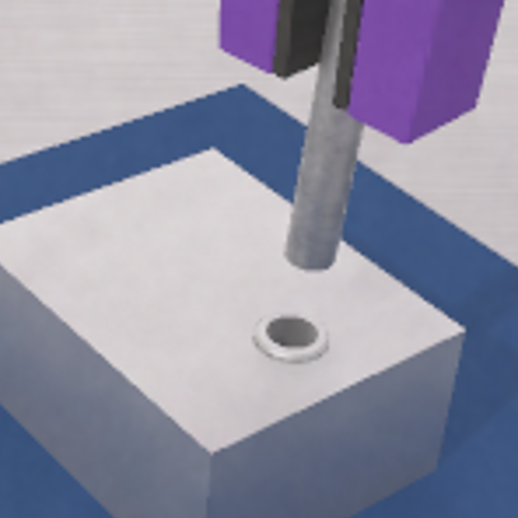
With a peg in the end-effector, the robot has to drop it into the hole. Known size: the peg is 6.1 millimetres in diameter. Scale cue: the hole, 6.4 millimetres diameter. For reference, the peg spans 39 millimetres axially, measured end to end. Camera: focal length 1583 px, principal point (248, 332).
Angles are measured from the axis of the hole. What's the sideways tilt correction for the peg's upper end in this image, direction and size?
Left, 3.1°
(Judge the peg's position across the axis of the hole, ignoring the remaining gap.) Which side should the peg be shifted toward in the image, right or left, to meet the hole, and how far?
Left, 1.0 mm
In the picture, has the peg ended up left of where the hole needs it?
No
